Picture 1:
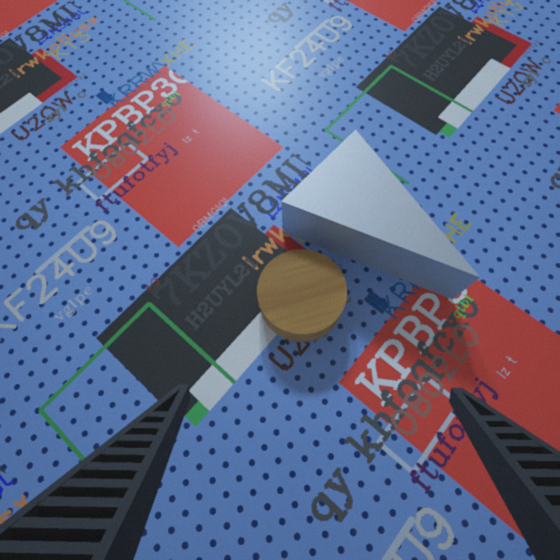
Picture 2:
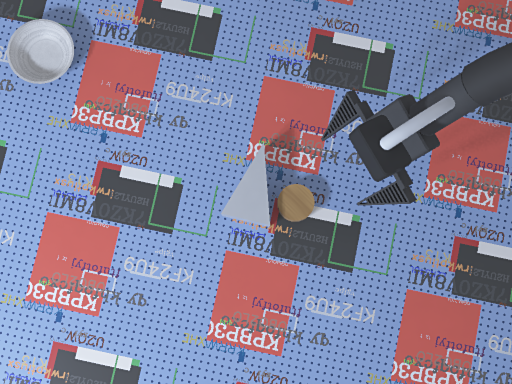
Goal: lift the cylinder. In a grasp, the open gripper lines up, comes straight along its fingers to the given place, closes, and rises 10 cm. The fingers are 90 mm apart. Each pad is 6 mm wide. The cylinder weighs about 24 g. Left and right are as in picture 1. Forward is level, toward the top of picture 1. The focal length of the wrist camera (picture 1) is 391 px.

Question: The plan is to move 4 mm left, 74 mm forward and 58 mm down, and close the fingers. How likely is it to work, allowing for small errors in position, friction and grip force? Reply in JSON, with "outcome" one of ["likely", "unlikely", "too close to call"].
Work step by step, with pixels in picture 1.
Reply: Open fingertips: (218, 263) and (380, 264)
Their height above the table: 28 mm
Way in: clear.
Between the pads: nothing. They close 8 mm short of it.
Answer: {"outcome": "unlikely"}

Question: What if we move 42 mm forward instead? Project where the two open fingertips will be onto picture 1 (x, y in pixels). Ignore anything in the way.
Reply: (198, 279) and (432, 279)

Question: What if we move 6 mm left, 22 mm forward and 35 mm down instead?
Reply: (199, 349) and (398, 350)

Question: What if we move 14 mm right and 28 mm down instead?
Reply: (239, 398) and (458, 400)

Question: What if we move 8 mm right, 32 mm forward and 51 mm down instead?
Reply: (235, 334) and (416, 335)
